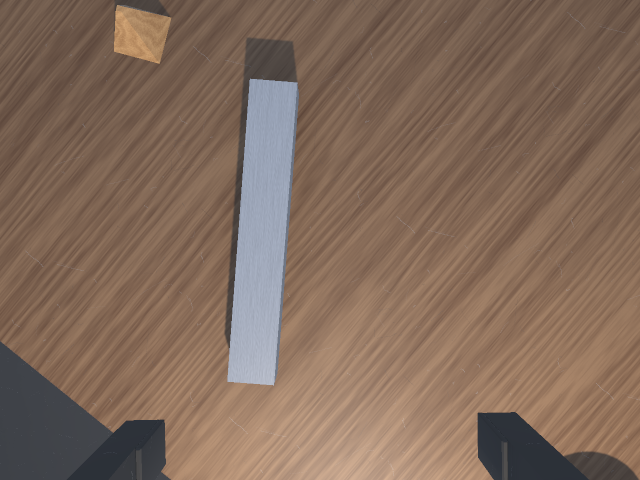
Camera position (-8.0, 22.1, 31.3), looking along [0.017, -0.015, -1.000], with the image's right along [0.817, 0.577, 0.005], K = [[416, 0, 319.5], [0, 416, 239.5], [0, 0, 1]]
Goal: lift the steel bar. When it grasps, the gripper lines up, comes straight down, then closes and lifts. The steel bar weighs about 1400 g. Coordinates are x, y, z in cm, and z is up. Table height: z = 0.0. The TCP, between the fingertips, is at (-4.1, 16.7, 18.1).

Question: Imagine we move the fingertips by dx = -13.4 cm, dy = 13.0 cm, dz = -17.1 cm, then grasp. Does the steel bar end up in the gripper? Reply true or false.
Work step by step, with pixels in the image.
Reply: Open fingertips: (201, 69) and (340, 67)
Their height above the table: 1.0 cm
Way in: clear.
Between the pads: nothing. They close 0.5 cm to the side of it.
Answer: false

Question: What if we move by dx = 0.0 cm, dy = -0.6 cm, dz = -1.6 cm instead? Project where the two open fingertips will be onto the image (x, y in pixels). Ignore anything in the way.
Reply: (172, 432) and (449, 426)

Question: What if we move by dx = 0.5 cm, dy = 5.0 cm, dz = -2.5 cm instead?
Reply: (276, 308) and (539, 302)
